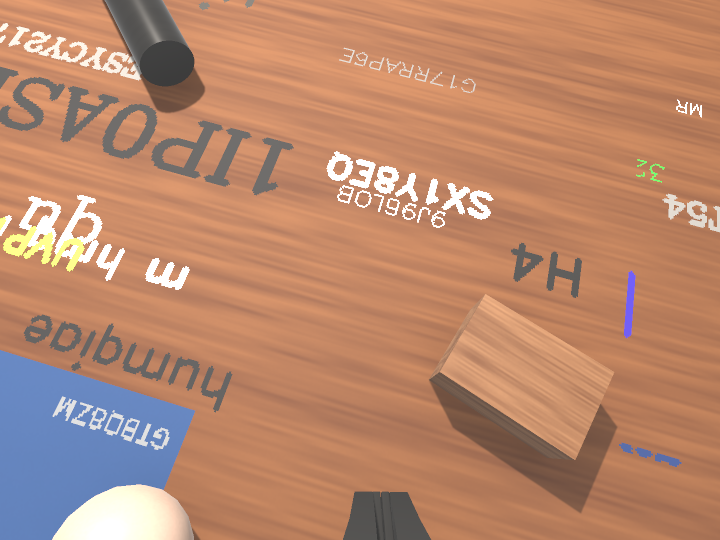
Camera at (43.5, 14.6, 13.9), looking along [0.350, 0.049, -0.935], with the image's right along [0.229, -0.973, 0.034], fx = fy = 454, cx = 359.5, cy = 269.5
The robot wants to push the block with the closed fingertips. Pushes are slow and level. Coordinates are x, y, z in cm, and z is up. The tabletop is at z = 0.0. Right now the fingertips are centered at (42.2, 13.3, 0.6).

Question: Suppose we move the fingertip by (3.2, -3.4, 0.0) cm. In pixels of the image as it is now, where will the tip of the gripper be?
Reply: (519, 414)

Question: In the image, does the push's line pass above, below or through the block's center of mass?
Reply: Below it

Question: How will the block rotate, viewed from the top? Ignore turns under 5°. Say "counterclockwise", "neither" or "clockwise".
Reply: counterclockwise
